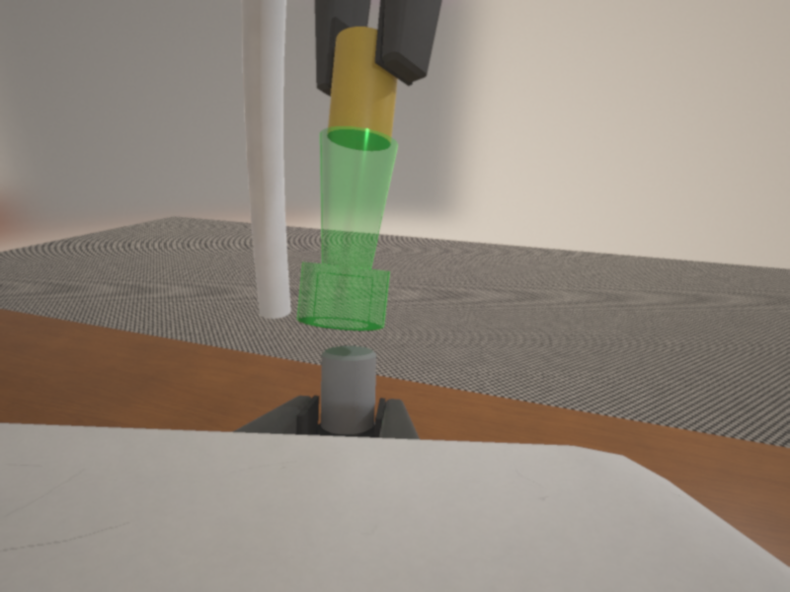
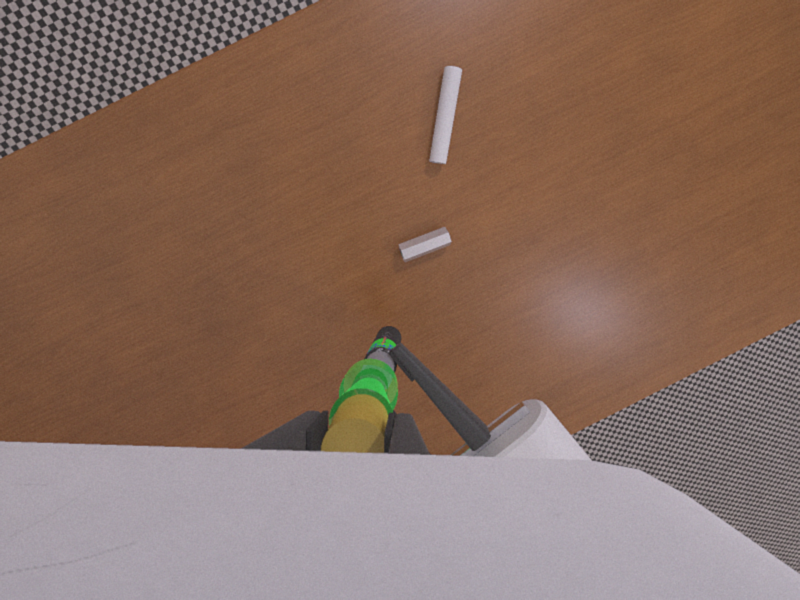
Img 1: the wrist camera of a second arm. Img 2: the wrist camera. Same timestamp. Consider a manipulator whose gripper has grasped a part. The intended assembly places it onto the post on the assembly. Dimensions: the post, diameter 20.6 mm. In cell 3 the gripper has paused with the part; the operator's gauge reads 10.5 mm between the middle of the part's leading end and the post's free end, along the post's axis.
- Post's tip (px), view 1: (349, 350)
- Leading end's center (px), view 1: (340, 323)
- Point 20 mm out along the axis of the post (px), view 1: (350, 298)
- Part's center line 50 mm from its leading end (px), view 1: (354, 188)
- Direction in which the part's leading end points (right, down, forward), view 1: [-0.11, 0.99, 0.06]
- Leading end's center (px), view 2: (370, 385)
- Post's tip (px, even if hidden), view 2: (375, 376)
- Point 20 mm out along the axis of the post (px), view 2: (372, 386)
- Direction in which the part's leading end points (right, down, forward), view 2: [-0.02, -0.02, 1.00]
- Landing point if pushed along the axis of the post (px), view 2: (372, 380)
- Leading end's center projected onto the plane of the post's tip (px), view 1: (340, 350)
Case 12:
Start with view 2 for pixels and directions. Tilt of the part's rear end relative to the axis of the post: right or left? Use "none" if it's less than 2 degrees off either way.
none
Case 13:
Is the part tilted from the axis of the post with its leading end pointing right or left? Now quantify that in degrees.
Left, 1 degree
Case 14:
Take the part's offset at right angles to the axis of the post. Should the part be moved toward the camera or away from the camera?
toward the camera
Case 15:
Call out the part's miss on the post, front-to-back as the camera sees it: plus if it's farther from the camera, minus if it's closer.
+3 mm
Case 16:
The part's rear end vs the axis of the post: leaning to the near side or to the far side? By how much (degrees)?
Near side, 4 degrees
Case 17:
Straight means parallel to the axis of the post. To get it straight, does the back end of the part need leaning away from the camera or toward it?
Away from the camera
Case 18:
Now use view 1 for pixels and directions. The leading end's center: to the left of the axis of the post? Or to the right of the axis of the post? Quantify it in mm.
Left, 3 mm
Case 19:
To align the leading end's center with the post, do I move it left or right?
Right
